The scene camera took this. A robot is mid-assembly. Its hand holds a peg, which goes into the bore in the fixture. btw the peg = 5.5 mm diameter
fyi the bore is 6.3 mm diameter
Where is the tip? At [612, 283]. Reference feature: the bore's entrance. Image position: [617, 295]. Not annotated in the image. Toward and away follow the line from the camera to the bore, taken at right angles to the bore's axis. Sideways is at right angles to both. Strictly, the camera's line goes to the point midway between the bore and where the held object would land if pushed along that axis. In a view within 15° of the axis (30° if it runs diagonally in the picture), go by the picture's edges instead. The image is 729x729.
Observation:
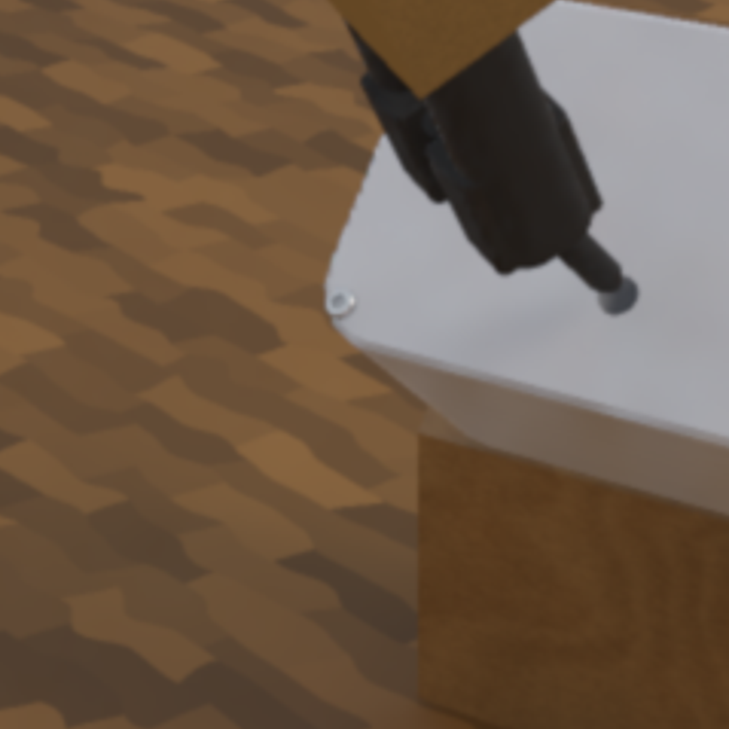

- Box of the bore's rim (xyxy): [596, 275, 638, 315]
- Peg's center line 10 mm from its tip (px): [586, 257]
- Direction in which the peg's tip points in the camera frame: [0.58, 0.39, 0.72]
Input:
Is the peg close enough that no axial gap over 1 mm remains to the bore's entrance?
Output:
No
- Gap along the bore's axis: 2.9 mm
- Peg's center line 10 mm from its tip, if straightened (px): [586, 257]
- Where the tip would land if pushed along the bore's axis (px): [620, 290]
